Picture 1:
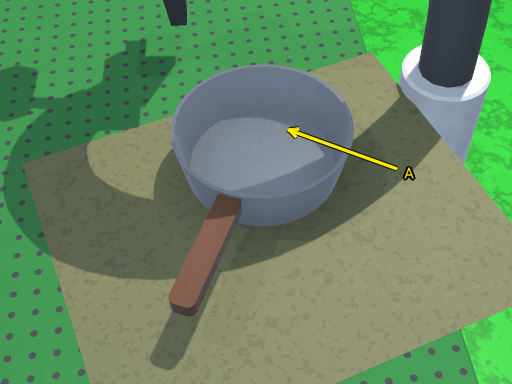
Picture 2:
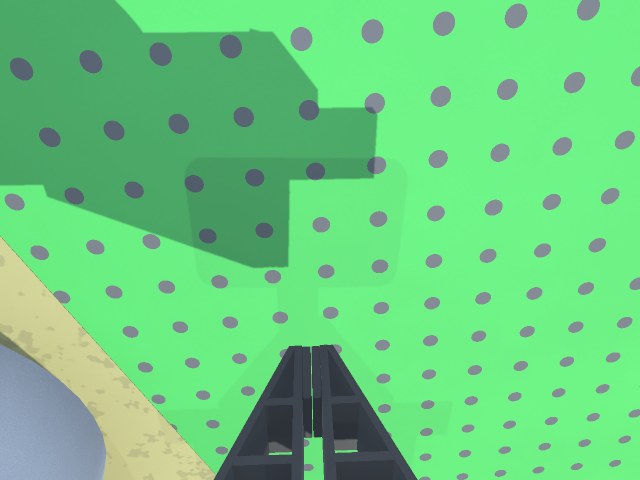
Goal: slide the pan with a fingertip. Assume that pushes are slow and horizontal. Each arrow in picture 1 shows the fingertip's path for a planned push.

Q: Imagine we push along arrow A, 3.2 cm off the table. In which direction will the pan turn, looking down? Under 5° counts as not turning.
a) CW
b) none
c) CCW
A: c
